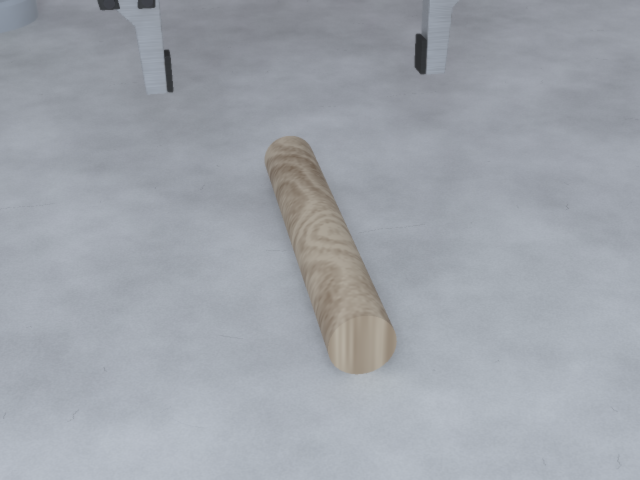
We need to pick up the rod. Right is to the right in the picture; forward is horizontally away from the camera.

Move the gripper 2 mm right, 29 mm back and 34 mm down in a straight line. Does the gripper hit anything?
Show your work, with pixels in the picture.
Path of the gripper's tip: (297, 79) to (301, 177)
Height above the table: 53 mm to 19 mm
Nothing is in the way.
Answer: No
